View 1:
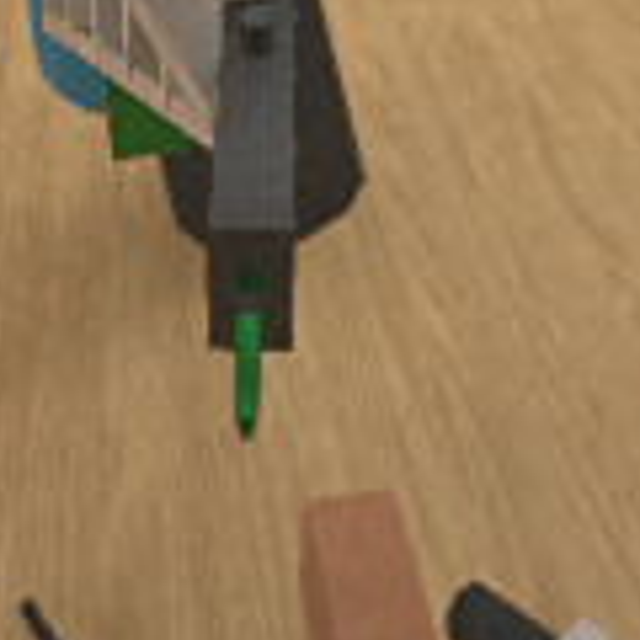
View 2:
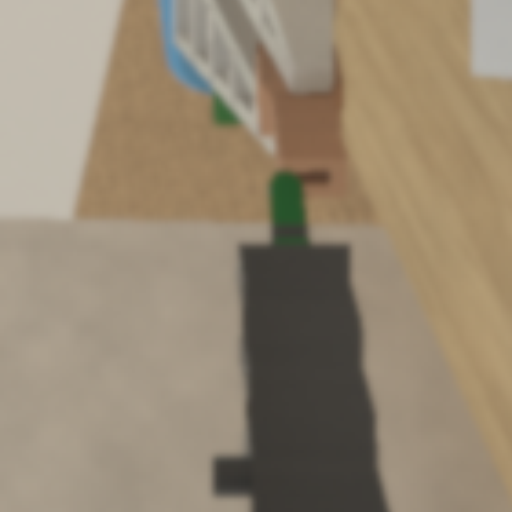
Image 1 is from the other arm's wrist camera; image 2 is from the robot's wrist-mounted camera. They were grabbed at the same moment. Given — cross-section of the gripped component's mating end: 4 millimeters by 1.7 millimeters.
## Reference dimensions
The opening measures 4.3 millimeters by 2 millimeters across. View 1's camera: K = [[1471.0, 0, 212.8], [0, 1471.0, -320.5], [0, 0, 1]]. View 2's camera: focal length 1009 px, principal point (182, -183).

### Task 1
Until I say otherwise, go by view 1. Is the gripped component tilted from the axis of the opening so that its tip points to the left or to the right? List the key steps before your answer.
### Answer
Tip at (245, 427)
30 mm back along its center line: (256, 112)
If it were straight, that would be at (181, 117)
The difference has a component of 73.6 px to the right
At about 12.23 px/mm, that's 73.6 / 12.23 = 6.0 mm
Its tail end leans asin(6.0 / 30) = 12° that way, so its tip points to the left
So: left
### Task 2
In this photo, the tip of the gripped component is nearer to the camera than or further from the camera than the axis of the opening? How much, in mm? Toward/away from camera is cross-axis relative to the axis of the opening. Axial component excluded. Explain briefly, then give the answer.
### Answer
View 1: tip at (245, 427), opening at (345, 539)
View 2: tip at (284, 173), opening at (313, 178)
Let g be the gap along the axis, d the offset away from view 1's camera, and s the offset to the right in view 1
s ≈ -4.5 mm
In view 1 it looks 7.4 mm out along the axis: 0.82 g - 0.58 d - 0.02 s = 7.4
In view 2 it looks -3.1 mm across the axis (right is positive): 0.94 d - 0.35 s = -3.1
Solving: g = 5.4 mm, d = -5.0 mm
So: nearer, 5.0 mm
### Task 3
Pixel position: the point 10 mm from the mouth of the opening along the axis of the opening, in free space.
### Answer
(310, 404)
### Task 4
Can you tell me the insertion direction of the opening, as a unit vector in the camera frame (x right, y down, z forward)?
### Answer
[0.15, 0.39, -0.91]
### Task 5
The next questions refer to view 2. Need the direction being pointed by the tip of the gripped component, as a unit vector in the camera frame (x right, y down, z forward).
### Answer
[0.01, -0.53, 0.85]
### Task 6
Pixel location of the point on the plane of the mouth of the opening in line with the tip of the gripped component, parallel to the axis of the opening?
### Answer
(279, 141)
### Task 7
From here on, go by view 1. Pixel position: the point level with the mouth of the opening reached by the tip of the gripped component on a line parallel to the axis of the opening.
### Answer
(261, 503)
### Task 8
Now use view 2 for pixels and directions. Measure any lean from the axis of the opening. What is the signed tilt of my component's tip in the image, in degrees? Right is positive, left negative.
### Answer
2°
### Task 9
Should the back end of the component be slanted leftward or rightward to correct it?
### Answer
It should be slanted rightward.
